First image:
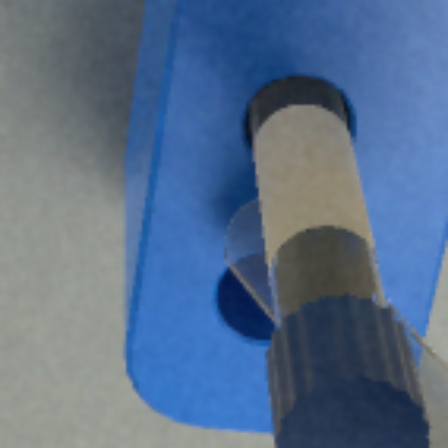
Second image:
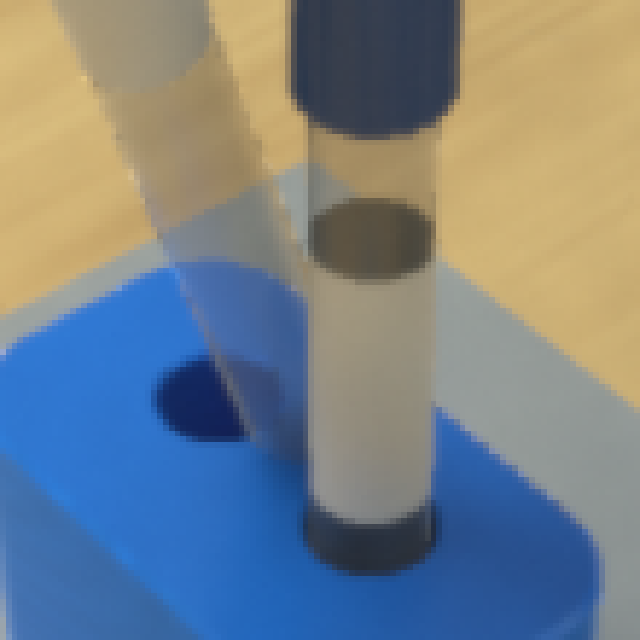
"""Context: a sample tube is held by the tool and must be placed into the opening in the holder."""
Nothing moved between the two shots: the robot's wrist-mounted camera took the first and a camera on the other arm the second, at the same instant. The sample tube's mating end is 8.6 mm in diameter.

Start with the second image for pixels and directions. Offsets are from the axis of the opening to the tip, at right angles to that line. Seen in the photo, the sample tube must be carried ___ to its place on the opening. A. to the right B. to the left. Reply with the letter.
B

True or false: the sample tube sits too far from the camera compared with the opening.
False

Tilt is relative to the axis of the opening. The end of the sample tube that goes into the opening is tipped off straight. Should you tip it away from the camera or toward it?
toward

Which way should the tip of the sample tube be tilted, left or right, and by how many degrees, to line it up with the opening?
Left, 12 degrees
